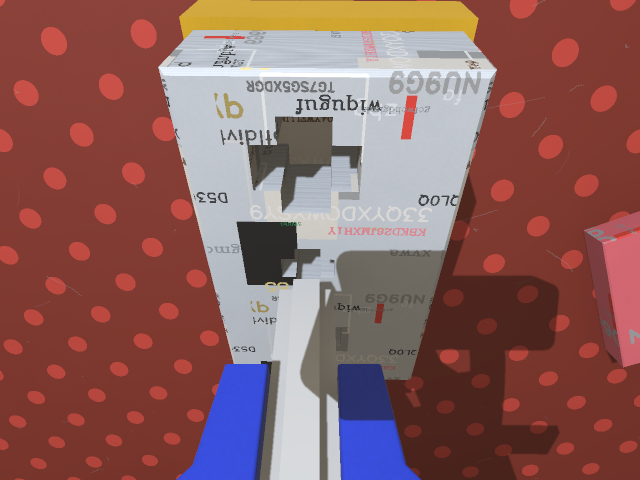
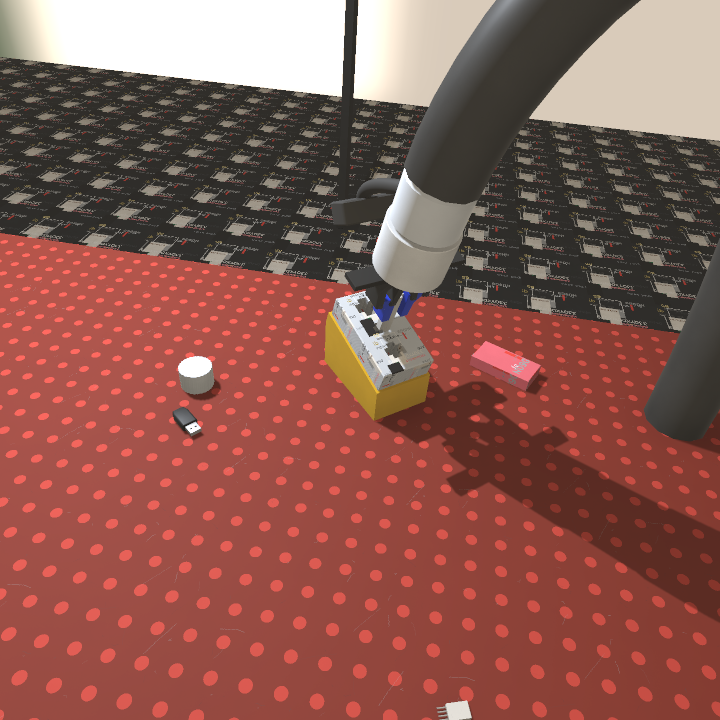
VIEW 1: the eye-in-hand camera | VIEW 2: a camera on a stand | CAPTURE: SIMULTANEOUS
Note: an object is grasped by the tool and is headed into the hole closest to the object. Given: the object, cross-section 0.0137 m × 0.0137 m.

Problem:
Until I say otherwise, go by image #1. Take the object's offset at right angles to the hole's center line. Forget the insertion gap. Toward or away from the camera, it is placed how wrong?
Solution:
Too far away from the camera

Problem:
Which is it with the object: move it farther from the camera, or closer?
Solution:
Move it closer to the camera, 3.7 mm.

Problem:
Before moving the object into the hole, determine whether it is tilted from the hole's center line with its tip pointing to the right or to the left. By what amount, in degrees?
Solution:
left, 1°

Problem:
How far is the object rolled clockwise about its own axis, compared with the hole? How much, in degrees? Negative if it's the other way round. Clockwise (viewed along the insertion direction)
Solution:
0
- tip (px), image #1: (307, 298)
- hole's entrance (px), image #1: (308, 268)
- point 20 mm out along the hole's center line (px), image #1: (303, 331)
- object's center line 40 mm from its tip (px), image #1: (301, 463)
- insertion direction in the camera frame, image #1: [0.02, -0.66, 0.75]
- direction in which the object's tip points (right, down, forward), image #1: [0.00, -0.64, 0.77]
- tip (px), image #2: (383, 326)
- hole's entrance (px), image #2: (379, 327)
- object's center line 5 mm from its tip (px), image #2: (384, 323)
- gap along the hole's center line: 7.0 mm
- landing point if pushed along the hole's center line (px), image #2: (381, 330)
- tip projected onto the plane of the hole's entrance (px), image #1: (308, 278)

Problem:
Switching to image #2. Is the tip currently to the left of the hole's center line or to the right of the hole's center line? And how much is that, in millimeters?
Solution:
right, 2.7 mm

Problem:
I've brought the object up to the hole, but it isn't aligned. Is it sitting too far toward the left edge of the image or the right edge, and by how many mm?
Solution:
The right edge, 2.7 mm
